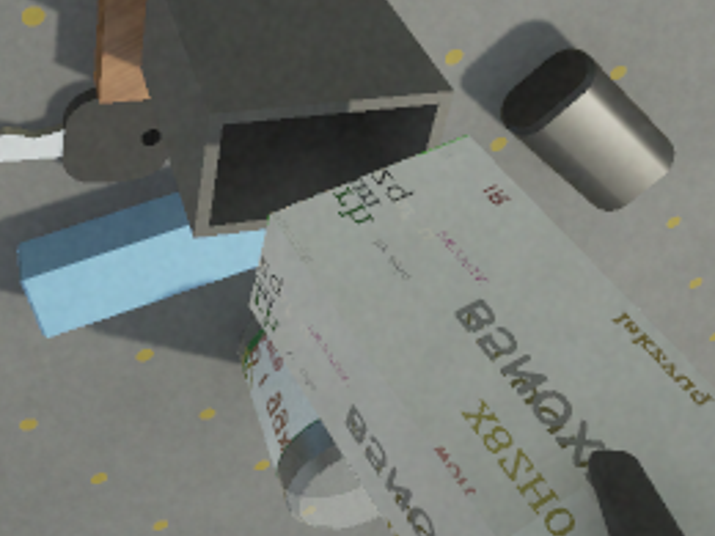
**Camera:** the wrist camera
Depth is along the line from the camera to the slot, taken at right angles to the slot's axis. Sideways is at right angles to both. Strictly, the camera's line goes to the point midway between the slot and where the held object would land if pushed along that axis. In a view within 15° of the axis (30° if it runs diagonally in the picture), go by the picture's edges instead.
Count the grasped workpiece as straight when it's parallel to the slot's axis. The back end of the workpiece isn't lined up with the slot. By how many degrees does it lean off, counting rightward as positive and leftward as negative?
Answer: +11°
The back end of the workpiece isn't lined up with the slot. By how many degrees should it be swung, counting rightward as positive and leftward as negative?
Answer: -11°
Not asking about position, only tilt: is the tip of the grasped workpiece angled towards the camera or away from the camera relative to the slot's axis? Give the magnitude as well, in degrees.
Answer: Towards, 12°
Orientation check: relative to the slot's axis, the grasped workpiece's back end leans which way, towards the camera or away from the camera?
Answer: Away
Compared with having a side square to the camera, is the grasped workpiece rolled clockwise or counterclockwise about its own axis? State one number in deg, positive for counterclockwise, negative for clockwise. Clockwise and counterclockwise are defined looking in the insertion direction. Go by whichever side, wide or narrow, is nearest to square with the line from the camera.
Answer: -34
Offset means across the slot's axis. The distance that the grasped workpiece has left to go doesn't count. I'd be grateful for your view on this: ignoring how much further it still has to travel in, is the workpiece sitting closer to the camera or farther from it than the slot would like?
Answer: closer
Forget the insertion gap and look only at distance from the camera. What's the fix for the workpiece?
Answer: Move it away from the camera.
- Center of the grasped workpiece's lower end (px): (359, 217)
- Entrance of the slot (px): (323, 165)
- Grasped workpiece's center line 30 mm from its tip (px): (529, 432)
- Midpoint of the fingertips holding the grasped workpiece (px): (579, 524)
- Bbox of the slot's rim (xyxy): [208, 103, 438, 226]
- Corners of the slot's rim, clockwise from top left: (222, 124), (438, 103), (413, 200), (208, 226)
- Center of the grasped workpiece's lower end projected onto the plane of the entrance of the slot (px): (319, 139)
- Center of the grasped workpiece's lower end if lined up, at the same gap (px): (363, 243)
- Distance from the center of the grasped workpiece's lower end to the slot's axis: 5.2 mm
